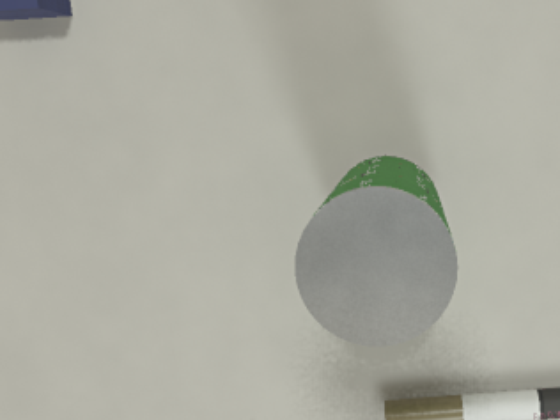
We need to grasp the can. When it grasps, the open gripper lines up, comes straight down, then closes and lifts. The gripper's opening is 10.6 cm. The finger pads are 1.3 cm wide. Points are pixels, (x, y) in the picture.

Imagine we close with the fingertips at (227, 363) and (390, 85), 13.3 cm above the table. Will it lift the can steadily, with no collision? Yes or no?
No
